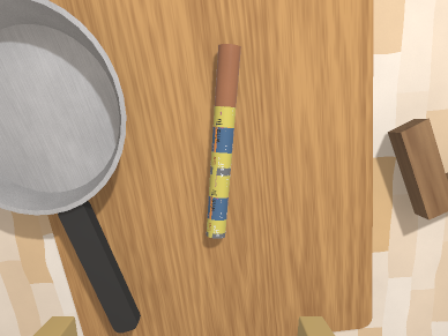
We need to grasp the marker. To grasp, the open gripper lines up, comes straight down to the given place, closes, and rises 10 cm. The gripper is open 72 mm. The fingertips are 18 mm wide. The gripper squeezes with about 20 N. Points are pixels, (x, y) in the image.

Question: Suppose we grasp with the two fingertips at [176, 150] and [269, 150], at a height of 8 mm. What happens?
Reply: It's held firmly, and lifts cleanly.
